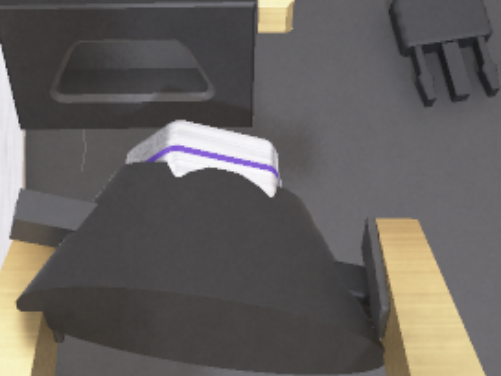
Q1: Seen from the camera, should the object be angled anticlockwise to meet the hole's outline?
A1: Yes
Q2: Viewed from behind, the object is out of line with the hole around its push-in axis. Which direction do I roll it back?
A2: Counterclockwise
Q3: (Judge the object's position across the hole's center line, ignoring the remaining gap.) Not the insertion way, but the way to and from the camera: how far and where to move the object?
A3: 1.5 mm closer to the camera
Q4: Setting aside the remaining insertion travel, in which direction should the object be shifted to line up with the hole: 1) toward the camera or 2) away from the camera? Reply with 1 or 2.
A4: 1
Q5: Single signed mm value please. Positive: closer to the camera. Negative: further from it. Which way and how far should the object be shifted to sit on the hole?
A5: 1.5
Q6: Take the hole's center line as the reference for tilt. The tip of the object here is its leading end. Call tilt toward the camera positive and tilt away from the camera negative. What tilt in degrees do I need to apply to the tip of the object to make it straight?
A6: -7°
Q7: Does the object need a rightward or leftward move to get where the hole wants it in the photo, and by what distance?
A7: Leftward, 12.2 mm
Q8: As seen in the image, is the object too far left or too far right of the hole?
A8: Too far right
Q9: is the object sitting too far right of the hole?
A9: yes
